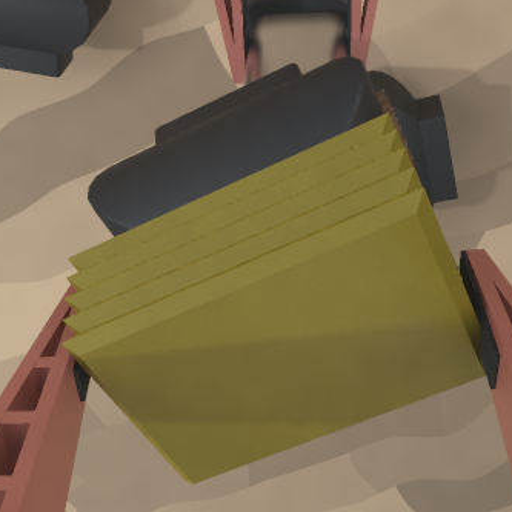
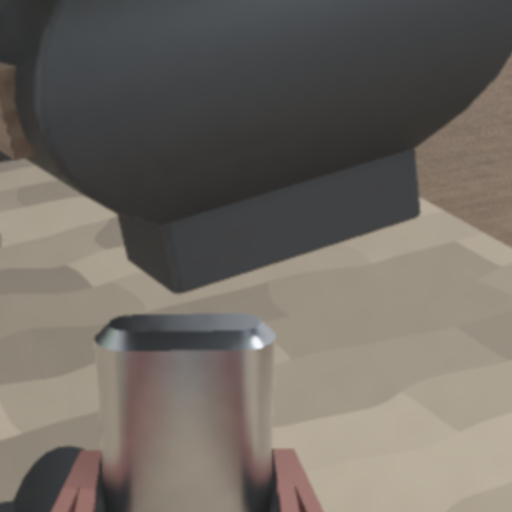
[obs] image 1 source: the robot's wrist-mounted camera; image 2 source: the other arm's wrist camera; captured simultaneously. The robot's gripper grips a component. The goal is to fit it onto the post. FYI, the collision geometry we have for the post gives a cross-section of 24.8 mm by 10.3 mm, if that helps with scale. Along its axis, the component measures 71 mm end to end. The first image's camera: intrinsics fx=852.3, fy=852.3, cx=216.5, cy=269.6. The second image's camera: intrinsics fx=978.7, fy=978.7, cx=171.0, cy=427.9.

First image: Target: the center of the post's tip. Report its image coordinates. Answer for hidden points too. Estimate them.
(294, 104)

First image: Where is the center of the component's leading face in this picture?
(241, 130)

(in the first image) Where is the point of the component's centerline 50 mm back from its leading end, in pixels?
(272, 278)

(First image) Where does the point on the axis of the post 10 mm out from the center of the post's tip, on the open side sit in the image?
(293, 127)

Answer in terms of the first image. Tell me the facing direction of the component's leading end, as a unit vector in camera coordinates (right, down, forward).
[-0.08, -0.64, 0.76]

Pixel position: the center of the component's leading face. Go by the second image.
(269, 238)

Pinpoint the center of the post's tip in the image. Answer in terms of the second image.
(184, 322)

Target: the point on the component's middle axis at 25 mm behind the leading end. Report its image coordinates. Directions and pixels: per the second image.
(237, 36)

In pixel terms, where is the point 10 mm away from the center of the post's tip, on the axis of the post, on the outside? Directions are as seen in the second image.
(183, 250)

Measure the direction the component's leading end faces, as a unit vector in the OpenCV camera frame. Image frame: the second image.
[0.20, 0.87, 0.45]

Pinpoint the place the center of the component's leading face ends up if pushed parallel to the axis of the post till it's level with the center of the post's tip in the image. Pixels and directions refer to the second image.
(267, 322)

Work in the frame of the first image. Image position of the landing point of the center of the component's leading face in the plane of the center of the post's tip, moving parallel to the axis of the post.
(245, 103)

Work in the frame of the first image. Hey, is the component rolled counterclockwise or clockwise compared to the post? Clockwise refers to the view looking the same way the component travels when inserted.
Counterclockwise

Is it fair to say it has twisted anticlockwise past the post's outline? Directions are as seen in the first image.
Yes

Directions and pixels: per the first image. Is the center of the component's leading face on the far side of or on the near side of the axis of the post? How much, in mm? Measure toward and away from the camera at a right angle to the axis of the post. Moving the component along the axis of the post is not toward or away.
Far side, 1 mm

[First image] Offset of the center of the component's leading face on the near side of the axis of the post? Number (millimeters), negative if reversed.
-1

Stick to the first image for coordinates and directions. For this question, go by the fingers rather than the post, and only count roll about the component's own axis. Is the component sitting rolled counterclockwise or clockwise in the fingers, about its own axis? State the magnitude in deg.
Counterclockwise, 21.2°

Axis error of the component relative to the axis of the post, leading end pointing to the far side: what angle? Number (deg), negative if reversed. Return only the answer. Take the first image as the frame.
1.5

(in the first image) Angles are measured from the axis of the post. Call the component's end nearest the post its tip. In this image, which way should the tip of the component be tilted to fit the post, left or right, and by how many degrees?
Right, 10.2 degrees

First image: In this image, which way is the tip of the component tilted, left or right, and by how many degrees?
Left, 10.2 degrees
